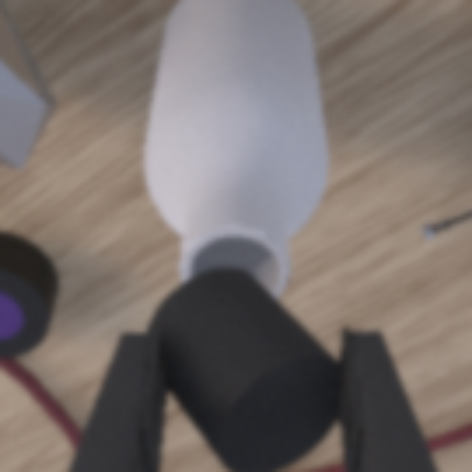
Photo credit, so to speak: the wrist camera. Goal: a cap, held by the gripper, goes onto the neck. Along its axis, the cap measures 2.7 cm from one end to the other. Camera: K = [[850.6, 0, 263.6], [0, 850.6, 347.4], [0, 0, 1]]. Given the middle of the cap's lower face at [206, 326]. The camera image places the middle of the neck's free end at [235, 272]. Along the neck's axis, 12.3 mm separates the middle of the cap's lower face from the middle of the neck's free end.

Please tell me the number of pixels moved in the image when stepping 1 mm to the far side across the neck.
4.2
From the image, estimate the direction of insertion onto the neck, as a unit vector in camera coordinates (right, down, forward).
[-0.02, -0.68, 0.73]
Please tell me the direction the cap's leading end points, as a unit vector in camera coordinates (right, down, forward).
[-0.52, -0.57, 0.64]
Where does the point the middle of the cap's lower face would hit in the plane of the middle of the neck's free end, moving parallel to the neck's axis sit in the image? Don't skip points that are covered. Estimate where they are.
[208, 284]
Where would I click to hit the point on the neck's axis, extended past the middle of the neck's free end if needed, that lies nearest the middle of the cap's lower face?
[234, 315]
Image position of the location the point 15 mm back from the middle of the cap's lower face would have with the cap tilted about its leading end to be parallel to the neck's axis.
[203, 385]
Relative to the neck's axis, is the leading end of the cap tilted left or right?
Left
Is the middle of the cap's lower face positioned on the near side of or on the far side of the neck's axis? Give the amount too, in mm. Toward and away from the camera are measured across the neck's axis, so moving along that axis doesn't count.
2.9 mm to the far side
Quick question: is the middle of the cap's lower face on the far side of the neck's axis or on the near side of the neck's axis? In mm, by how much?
2.9 mm to the far side
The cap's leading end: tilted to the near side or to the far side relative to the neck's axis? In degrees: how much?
3 deg to the far side
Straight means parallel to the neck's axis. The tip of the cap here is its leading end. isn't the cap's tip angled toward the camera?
no
